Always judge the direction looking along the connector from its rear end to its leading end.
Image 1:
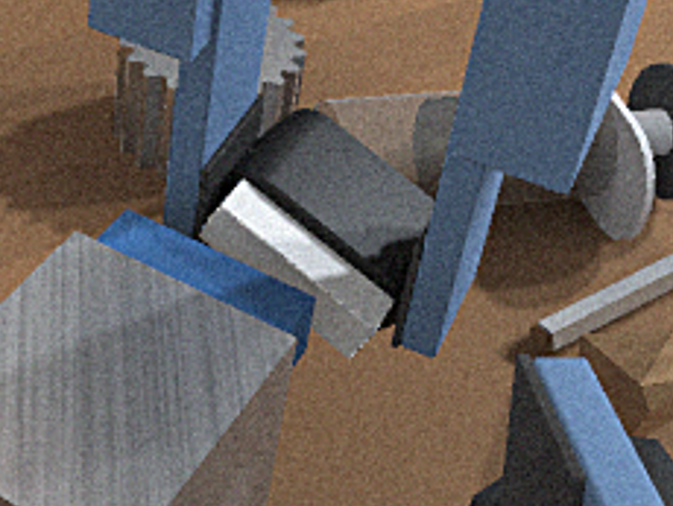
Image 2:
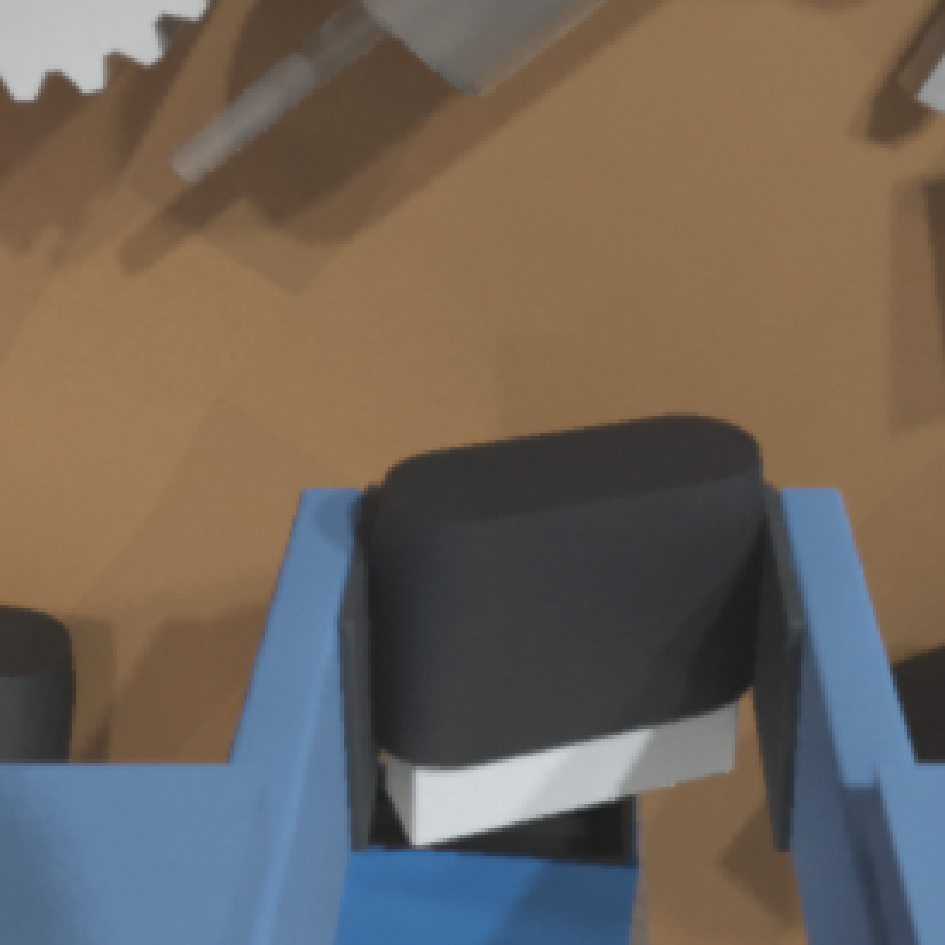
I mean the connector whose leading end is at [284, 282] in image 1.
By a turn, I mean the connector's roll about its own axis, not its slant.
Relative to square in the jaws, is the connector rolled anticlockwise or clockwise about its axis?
Anticlockwise
